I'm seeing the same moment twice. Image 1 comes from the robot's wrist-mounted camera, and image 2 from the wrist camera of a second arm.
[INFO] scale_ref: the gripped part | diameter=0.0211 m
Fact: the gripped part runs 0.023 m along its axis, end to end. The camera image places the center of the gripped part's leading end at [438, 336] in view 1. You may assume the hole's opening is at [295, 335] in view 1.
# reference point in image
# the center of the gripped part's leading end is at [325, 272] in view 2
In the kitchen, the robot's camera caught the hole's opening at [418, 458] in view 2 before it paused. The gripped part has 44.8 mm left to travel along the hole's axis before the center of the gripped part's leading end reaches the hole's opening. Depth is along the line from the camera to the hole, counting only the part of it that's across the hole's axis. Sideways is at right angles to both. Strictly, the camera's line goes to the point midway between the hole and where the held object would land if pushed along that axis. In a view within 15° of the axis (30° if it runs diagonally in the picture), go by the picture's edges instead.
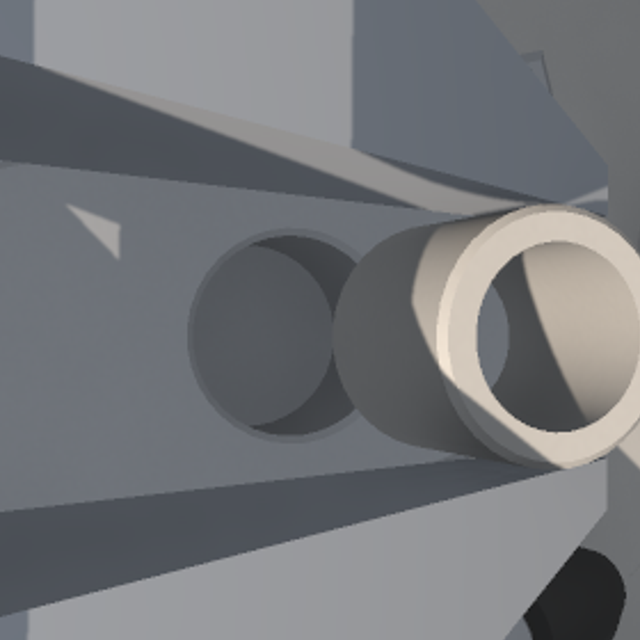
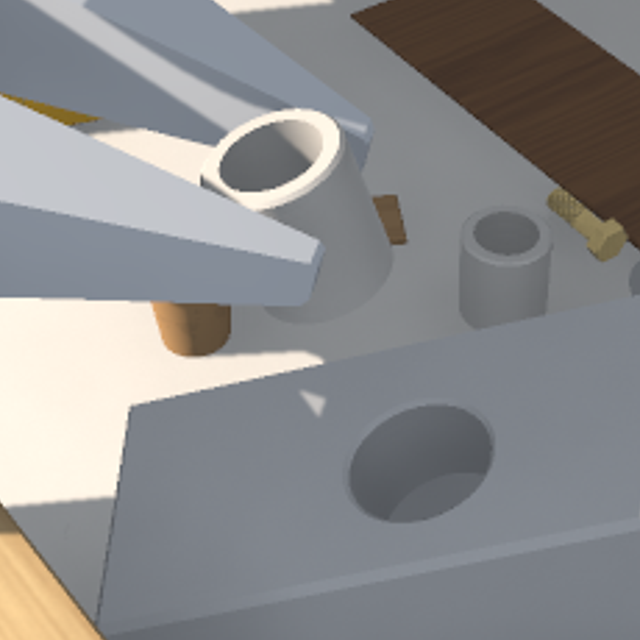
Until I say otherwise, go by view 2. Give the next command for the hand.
It's lined up and straight, so push it straight in.
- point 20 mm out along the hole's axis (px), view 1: [354, 335]
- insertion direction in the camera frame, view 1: [-0.50, 0.02, 0.86]
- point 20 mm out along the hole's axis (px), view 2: [383, 381]
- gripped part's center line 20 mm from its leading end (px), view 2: [278, 170]
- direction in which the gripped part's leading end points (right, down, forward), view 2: [0.23, 0.66, 0.71]
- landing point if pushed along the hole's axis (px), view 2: [411, 458]
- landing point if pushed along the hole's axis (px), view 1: [286, 336]
